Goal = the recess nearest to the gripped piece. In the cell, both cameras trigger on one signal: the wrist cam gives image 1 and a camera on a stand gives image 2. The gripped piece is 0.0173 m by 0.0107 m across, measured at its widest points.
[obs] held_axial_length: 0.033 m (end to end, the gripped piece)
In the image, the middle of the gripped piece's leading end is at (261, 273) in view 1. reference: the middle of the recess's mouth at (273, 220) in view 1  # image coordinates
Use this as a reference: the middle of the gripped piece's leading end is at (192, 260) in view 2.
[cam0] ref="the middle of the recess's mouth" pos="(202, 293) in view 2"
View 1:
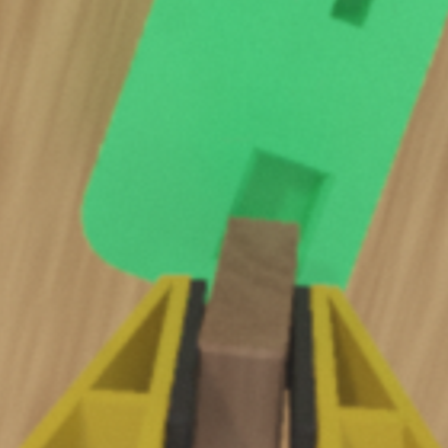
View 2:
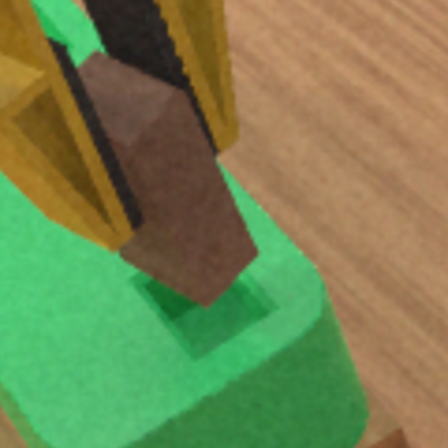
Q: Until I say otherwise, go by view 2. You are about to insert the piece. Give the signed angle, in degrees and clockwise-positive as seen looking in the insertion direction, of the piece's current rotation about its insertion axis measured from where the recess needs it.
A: -16.3°
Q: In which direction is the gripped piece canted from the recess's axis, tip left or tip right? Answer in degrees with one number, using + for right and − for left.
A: 2.6
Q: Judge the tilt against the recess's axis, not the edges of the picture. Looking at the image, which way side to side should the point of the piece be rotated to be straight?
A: Left
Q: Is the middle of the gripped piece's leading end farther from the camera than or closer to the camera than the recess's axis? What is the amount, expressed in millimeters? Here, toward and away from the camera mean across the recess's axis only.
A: closer, 4 mm
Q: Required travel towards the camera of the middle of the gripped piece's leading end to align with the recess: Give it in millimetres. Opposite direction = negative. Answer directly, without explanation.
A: -4
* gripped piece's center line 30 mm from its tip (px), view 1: (240, 402)
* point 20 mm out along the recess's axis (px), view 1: (268, 289)
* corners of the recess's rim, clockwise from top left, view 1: (258, 156), (325, 180), (287, 283), (220, 259)
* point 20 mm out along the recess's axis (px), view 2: (161, 196)
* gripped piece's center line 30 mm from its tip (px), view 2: (118, 111)
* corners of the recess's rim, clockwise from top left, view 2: (139, 279), (207, 237), (267, 308), (197, 351)
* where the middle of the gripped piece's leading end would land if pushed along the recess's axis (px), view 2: (212, 308)
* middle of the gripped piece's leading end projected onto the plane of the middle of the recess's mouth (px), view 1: (263, 239)
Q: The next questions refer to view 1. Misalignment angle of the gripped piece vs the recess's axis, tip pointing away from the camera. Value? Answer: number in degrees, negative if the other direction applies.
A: 0.7
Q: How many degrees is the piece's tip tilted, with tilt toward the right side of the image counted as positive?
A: 2.5°
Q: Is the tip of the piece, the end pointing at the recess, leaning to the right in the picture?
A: Yes
